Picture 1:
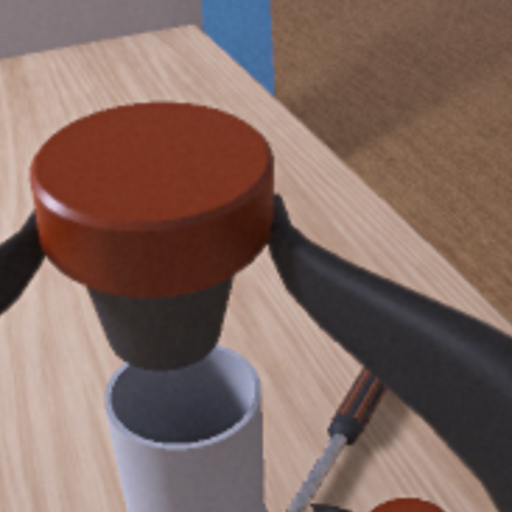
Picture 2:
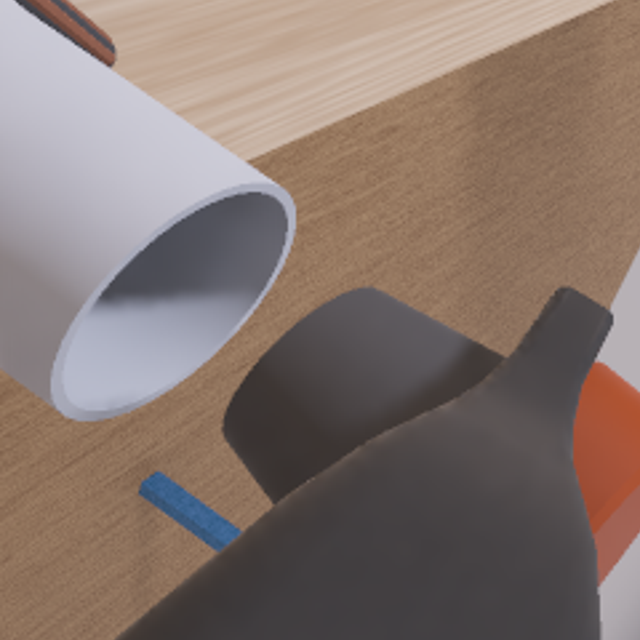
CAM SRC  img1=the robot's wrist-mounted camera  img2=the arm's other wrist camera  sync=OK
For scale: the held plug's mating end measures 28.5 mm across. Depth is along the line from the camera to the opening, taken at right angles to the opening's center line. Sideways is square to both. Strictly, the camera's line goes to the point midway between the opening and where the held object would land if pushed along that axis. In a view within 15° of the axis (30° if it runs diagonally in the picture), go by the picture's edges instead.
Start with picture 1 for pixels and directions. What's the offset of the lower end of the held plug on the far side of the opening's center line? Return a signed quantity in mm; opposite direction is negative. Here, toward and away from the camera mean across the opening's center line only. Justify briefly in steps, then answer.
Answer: Picture 1: leading end at [163, 330], opening at [182, 391]
Picture 2: leading end at [308, 365], opening at [185, 300]
Let g be the gap along the axis, d the offset away from picture 1's camera, and s the offset to the right in picture 1
s ≈ -2.1 mm
In picture 1 it looks 12.0 mm out along the axis: 0.72 g + 0.69 d + 0.01 s = 12.0
In picture 2 it looks -1.9 mm across the axis (down is positive): -0.66 d + 0.75 s = -1.9
Solving: g = 16.2 mm, d = 0.5 mm
Final answer: +0.5
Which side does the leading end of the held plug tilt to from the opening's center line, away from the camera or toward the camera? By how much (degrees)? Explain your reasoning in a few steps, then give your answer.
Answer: Leading end at [163, 330]
30 mm back along its center line: [154, 200]
If it were straight, that would be at [146, 195]
The difference has a component of 5.9 px toward the camera
At about 2.91 px/mm, that's 5.9 / 2.91 = 2.0 mm
Its rear end leans asin(2.0 / 30) = 4° that way, so its leading end points away from the camera
Final answer: Away, 4 deg
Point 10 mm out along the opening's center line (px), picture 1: [178, 355]
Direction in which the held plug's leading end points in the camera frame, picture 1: [0.05, 0.87, 0.49]
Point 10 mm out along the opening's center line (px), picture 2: [254, 349]
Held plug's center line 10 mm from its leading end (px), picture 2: [374, 420]
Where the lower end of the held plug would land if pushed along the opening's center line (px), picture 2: [194, 284]
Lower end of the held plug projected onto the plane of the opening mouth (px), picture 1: [171, 391]
